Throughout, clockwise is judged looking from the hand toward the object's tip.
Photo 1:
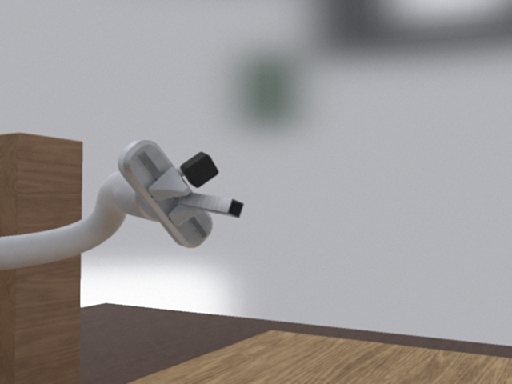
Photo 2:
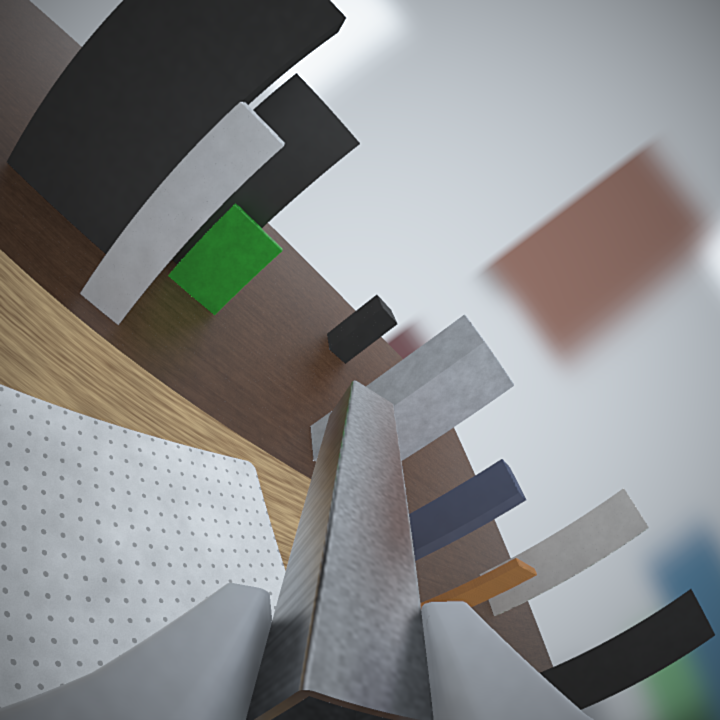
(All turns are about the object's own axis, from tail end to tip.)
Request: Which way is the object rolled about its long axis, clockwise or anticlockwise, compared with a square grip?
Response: Clockwise
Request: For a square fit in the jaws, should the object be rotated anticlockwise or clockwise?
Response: Anticlockwise
